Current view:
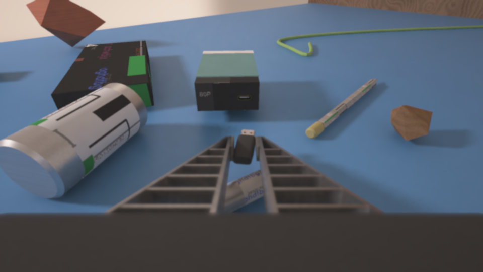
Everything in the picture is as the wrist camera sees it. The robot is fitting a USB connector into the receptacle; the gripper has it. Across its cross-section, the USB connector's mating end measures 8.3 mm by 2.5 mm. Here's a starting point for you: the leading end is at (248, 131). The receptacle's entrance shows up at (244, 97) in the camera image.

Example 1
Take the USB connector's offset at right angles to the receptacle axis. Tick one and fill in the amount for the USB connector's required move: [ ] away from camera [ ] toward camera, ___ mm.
Toward camera, 3.1 mm
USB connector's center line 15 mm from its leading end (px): (245, 146)
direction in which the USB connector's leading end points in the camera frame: [0.13, -0.58, 0.80]
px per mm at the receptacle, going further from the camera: 1.3
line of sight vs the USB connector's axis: 35°
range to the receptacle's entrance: 18.1 cm
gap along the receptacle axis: 40.5 mm
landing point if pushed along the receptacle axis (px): (245, 101)
